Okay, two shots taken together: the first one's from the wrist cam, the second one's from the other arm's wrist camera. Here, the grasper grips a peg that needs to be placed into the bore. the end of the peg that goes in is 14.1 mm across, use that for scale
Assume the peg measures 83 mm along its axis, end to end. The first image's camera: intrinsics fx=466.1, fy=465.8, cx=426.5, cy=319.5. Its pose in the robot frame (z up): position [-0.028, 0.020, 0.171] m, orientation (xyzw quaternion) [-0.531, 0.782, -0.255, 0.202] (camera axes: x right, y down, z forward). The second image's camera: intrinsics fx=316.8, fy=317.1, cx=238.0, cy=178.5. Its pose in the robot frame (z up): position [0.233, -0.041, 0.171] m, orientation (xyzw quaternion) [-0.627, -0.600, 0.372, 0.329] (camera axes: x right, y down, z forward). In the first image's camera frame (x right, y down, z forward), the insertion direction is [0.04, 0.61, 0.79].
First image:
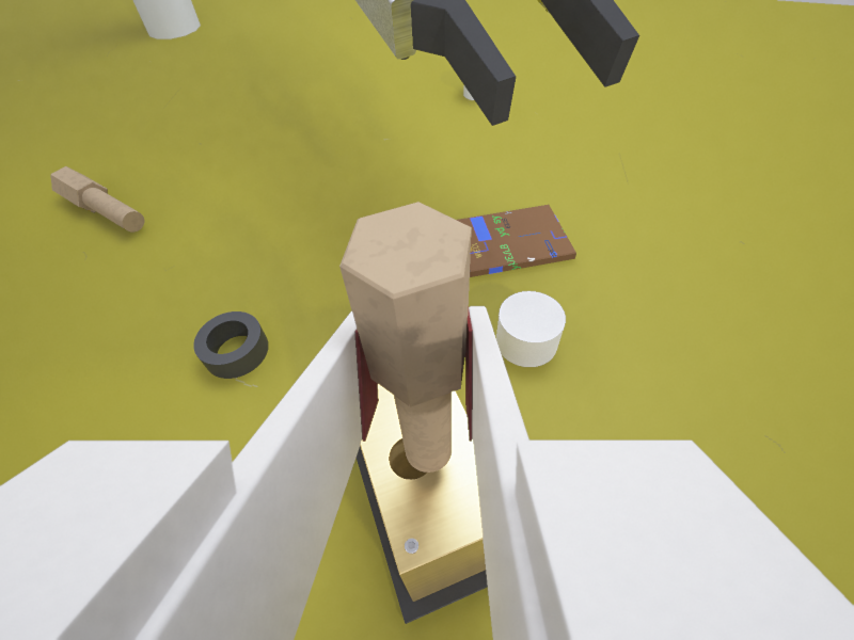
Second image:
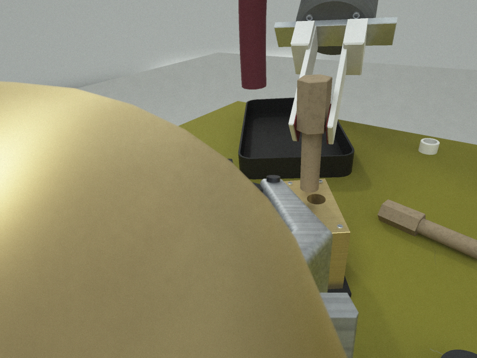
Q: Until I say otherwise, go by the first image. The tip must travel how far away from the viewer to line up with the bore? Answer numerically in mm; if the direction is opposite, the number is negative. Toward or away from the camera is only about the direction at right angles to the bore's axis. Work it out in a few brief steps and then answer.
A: The first image: tip at (428, 449), bore at (411, 457)
The second image: tip at (309, 187), bore at (316, 199)
Let g be the gap along the axis, d the offset away from the first image's camera, and s the offset to the right in the first image
s ≈ 5.7 mm
In the first image it looks 1.2 mm out along the axis: 0.37 g + 0.93 d - 0.05 s = 1.2
In the second image it looks 8.4 mm out along the axis: 0.83 g - 0.56 d - 0.02 s = 8.4
Solving: g = 8.9 mm, d = -2.0 mm
Answer: +2.0
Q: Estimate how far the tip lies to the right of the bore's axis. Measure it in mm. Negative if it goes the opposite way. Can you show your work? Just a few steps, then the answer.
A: Tip at (428, 449), bore at (411, 457)
Gap along the axis ≈ 8.9 mm
Pushed straight in, it lands at (429, 460)
Its miss has a component of 18.1 px to the right
Scale that way ≈ 3.18 px/mm
Offset = 18.1 / 3.18 = 5.7 mm
Answer: +5.7
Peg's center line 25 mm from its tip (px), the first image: (424, 410)
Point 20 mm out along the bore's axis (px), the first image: (406, 430)
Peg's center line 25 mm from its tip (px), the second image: (310, 158)
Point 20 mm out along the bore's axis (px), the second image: (317, 176)
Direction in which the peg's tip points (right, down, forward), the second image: [0.07, 0.86, 0.51]
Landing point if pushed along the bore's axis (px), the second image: (308, 197)
